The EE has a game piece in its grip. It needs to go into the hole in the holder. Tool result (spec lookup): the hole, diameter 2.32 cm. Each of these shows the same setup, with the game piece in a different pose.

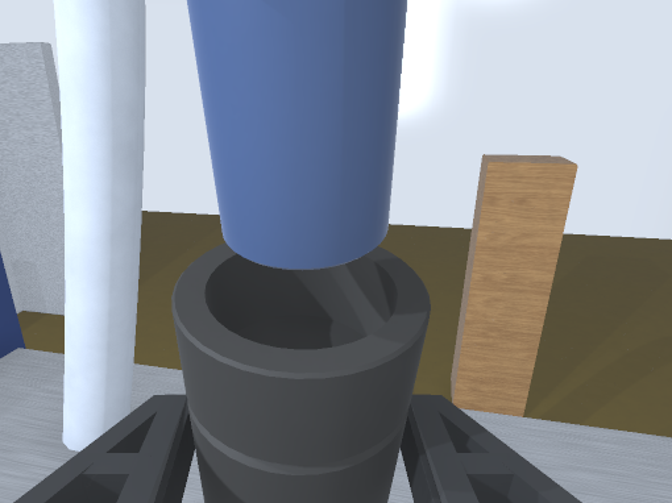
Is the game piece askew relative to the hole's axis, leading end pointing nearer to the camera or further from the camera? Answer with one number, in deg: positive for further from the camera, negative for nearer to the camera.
2
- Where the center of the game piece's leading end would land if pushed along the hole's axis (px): (303, 288)
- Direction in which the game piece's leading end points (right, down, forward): [0.04, 0.78, 0.63]

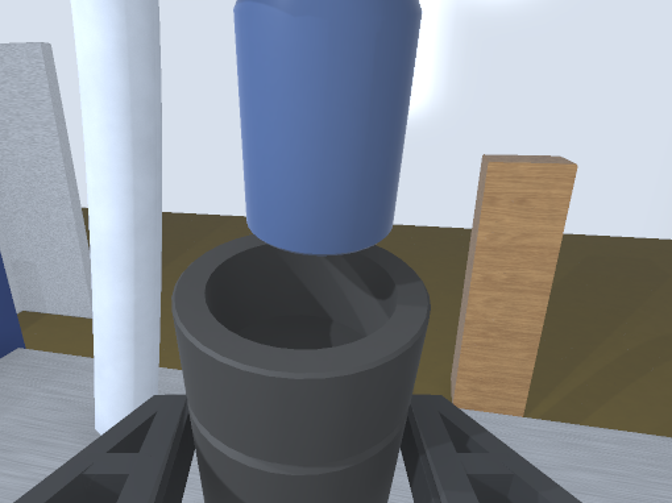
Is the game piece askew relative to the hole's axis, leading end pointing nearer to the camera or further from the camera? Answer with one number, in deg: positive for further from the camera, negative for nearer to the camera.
0
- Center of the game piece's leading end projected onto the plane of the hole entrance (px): (317, 259)
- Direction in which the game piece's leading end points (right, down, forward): [-0.01, 0.79, 0.61]

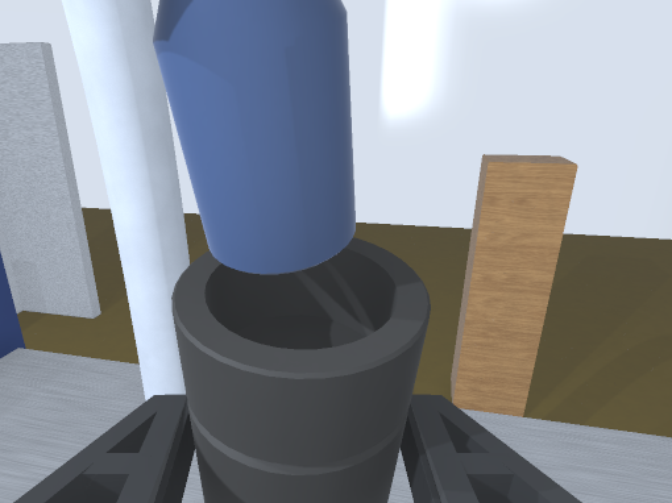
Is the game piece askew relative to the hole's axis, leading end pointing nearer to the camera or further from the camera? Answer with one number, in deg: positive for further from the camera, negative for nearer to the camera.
4
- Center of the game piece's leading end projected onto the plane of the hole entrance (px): (282, 266)
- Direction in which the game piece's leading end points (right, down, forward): [0.11, 0.76, 0.65]

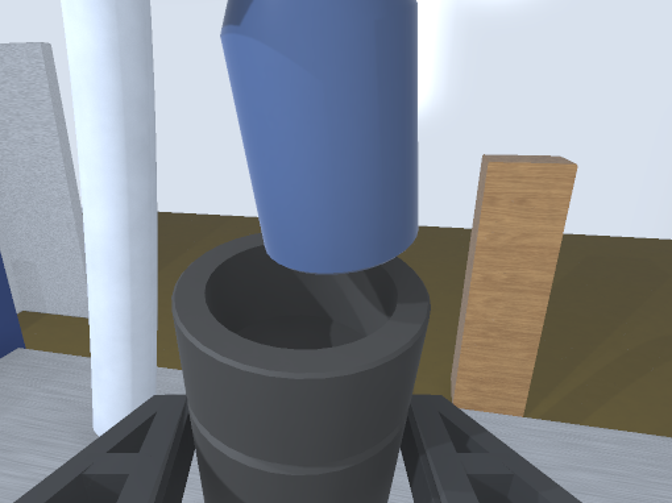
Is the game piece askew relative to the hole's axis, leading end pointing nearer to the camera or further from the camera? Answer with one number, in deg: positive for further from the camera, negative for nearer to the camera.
0
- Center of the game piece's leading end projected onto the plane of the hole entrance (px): (337, 274)
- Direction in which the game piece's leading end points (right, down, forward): [0.15, 0.80, 0.58]

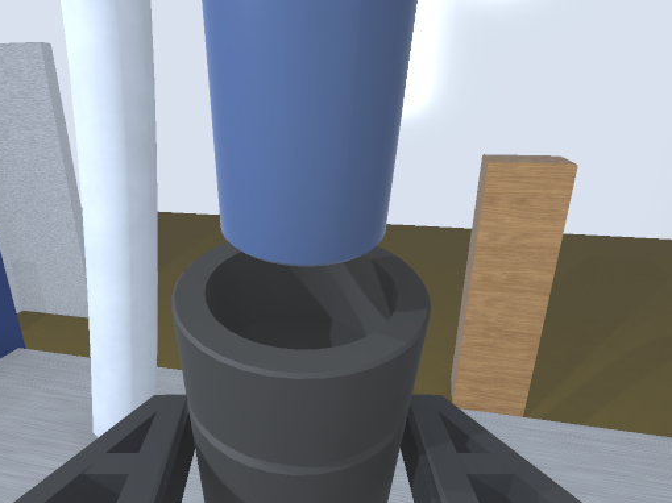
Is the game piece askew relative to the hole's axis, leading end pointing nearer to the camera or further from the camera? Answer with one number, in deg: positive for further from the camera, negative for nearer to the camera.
0
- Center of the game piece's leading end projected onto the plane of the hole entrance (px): (301, 286)
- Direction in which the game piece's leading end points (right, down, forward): [-0.02, 0.80, 0.60]

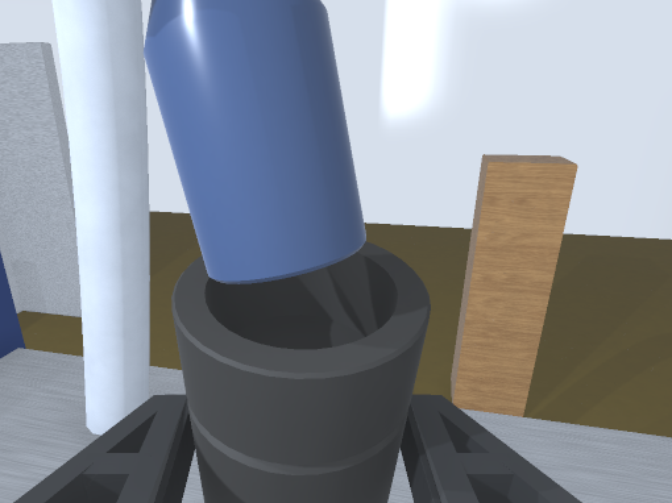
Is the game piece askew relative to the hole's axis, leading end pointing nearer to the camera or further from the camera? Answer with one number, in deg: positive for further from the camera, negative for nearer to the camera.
-17
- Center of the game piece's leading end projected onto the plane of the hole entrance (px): (287, 293)
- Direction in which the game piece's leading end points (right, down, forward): [0.22, 0.92, 0.33]

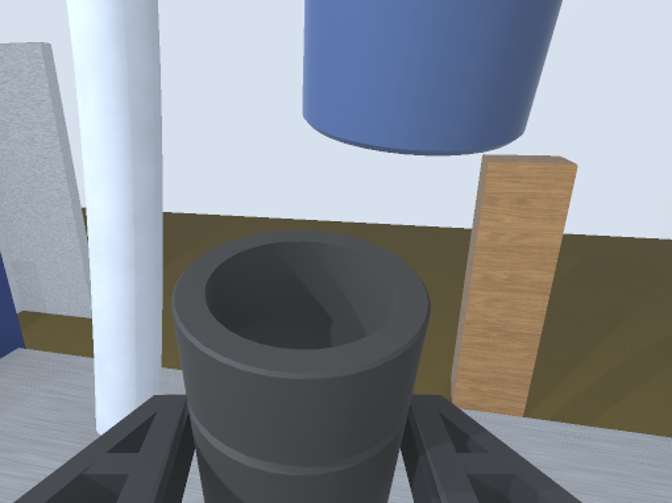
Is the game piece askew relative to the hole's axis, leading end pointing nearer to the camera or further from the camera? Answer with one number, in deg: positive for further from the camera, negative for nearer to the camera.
0
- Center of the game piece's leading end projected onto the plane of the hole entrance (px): (379, 322)
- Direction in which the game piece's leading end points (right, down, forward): [-0.02, 0.80, 0.60]

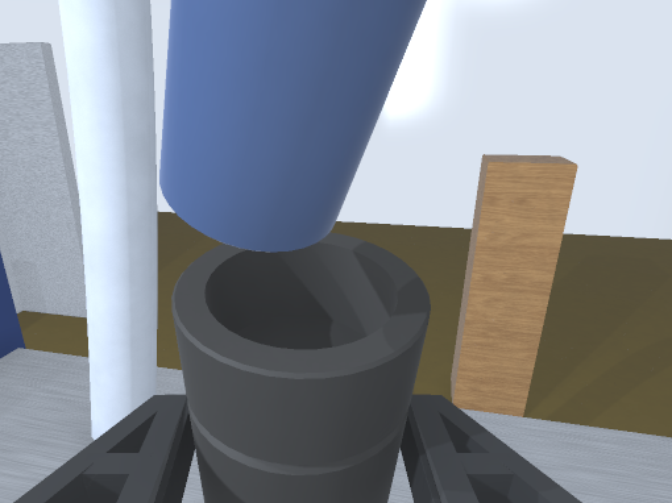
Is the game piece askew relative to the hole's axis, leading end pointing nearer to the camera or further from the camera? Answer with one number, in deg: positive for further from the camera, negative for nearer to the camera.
12
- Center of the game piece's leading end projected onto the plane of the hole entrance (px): (255, 297)
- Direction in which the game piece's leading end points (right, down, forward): [-0.26, 0.63, 0.73]
